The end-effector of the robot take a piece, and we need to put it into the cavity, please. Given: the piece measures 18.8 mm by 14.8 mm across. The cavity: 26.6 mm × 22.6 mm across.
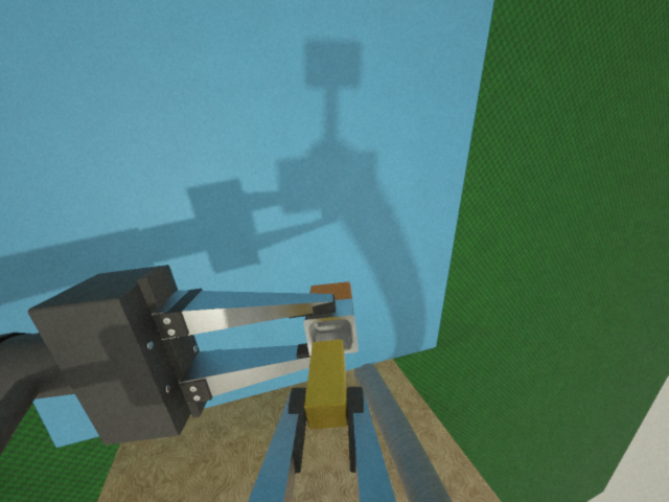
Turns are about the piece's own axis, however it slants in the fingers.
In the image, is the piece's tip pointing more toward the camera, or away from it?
away
